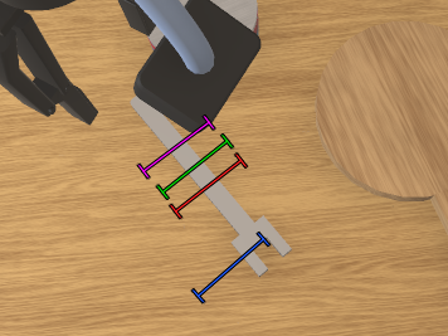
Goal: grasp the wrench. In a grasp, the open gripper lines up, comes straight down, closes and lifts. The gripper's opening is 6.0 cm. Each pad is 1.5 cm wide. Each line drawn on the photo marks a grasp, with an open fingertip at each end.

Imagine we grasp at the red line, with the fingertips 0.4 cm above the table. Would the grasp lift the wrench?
Yes.
